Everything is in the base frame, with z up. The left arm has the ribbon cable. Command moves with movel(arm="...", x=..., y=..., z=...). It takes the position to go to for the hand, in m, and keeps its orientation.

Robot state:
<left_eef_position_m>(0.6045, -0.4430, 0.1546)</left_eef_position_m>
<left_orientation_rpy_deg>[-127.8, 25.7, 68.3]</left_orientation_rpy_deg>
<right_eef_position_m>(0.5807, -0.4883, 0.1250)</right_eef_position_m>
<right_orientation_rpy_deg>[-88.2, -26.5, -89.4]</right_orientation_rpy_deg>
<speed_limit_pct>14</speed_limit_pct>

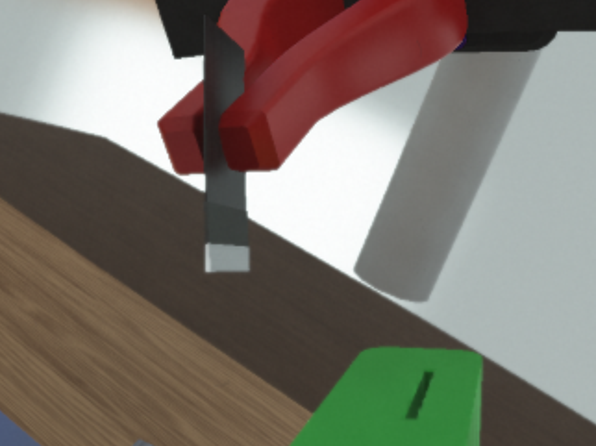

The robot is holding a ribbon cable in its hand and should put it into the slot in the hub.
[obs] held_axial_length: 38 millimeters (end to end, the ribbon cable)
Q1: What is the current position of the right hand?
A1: (0.5807, -0.4883, 0.1250)
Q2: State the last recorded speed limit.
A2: 14%
